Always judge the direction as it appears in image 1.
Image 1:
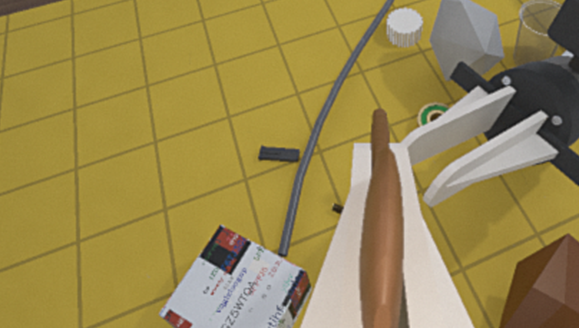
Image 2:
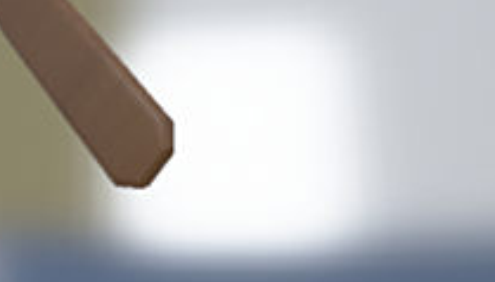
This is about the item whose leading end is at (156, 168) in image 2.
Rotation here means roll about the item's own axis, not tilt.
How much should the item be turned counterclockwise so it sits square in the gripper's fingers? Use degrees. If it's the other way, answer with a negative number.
4

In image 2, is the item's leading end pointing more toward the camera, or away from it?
Toward

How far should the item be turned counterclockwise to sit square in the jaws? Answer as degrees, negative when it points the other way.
4
